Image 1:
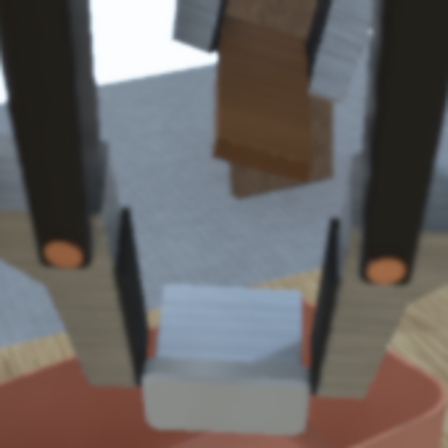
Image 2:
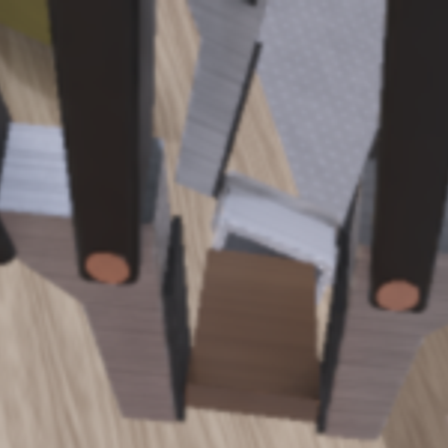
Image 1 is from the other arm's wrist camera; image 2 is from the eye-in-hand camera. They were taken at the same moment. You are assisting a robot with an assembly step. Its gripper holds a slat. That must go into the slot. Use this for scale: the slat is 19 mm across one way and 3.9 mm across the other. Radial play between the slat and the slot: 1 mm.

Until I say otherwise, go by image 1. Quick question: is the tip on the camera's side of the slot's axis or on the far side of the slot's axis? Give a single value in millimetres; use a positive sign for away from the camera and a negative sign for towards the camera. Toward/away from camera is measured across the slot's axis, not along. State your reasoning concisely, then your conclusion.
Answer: Image 1: tip at x=262, y=161, slot at x=232, y=308
Image 2: tip at x=260, y=266, slot at x=271, y=264
Let g be the gap along the axis, d the offset away from image 1's camera, and s the offset to the right in image 1
s ≈ 4.2 mm
In image 1 it looks 26.4 mm out along the axis: 0.63 g - 0.78 d + 0.02 s = 26.4
In image 2 it looks 0.5 mm out along the axis: 0.36 g + 0.91 d - 0.2 s = 0.5
Solving: g = 29.3 mm, d = -10.1 mm
Answer: -10.1
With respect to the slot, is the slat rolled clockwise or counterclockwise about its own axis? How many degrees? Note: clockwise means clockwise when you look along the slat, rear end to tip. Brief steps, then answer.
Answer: Across its tip, its midline runs from x=214, y=148 to x=309, y=174
Matched to the slot, that would run from x=213, y=159 to x=312, y=163
So it's rolled about 13° counterclockwise
Answer: counterclockwise, 13 degrees
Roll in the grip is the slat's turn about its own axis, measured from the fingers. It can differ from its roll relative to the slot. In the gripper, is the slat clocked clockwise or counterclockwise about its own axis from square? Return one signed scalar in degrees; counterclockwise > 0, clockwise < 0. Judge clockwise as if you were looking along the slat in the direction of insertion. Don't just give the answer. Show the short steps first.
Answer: Across its tip, its midline runs from x=214, y=148 to x=309, y=174
Square in the fingers, that would run from x=215, y=145 to x=308, y=176
So it's rolled about 3° clockwise
Answer: -3
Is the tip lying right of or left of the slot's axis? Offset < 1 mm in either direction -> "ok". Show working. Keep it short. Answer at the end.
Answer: Tip at x=262, y=161, slot at x=232, y=308
Gap along the axis ≈ 29.3 mm
Pushed straight in, it lands at x=258, y=260
Its miss has a component of 23.5 px right
Scale that way ≈ 5.59 px/mm
Offset = 23.5 / 5.59 = 4.2 mm
Answer: right
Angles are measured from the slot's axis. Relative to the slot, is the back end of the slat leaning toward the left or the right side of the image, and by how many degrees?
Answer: Toward the left side, 2 degrees
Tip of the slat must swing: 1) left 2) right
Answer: 1
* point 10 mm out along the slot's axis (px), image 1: x=234, y=273
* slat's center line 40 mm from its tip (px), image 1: x=261, y=52
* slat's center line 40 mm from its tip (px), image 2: x=253, y=379
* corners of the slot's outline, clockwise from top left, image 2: x=227, y=230, x=323, y=270, x=312, y=297, x=218, y=259
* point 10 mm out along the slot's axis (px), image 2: x=269, y=285
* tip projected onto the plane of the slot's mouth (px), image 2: x=268, y=206
